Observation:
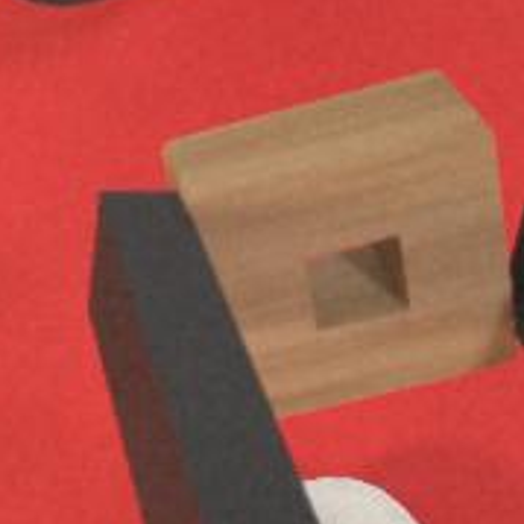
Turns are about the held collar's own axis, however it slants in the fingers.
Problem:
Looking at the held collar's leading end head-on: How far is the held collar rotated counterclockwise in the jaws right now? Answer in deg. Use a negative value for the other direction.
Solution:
-18
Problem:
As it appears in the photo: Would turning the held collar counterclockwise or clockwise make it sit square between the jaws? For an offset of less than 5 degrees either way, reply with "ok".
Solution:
clockwise
